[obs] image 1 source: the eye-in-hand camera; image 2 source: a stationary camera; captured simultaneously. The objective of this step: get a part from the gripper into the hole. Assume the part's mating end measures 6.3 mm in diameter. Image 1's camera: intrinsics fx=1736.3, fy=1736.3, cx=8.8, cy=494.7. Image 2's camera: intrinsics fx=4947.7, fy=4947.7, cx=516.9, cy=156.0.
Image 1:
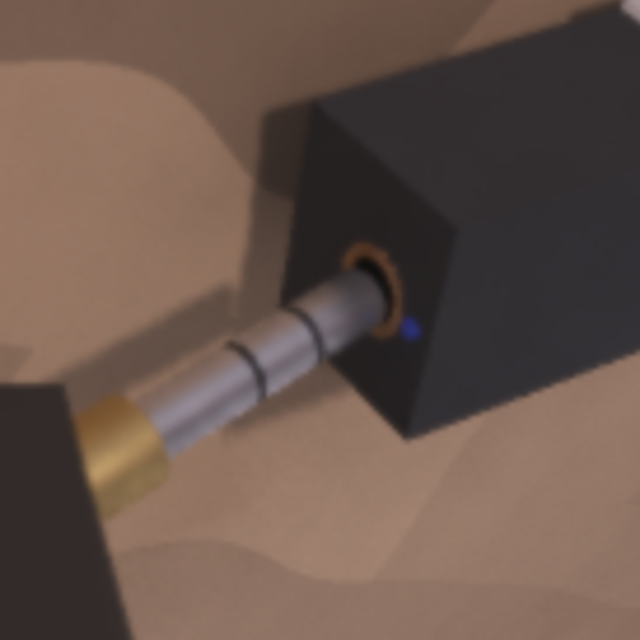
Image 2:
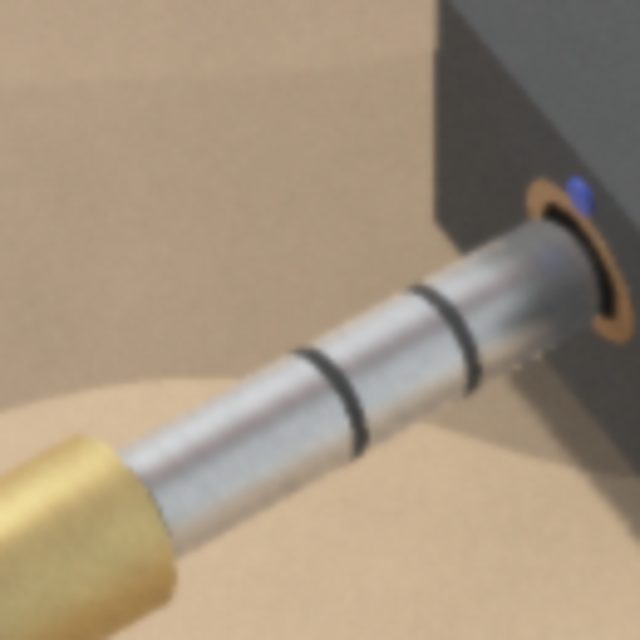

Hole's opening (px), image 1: (372, 290)
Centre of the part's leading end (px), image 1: (367, 293)
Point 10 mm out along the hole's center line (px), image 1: (286, 320)
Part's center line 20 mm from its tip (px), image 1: (215, 389)
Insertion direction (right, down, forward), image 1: [0.89, -0.32, 0.33]
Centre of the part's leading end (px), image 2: (572, 266)
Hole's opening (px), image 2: (580, 261)
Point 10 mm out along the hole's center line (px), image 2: (423, 351)
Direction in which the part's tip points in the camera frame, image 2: [0.76, -0.41, 0.51]
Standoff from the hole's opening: 0.6 mm
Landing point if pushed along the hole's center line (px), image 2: (581, 261)
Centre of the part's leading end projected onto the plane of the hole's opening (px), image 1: (372, 291)

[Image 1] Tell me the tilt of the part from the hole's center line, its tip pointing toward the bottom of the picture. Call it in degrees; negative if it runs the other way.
-11

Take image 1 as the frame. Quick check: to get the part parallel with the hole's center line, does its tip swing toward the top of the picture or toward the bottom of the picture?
Down

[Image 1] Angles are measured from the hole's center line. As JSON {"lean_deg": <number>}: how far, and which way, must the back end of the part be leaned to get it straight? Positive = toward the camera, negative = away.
{"lean_deg": -4}
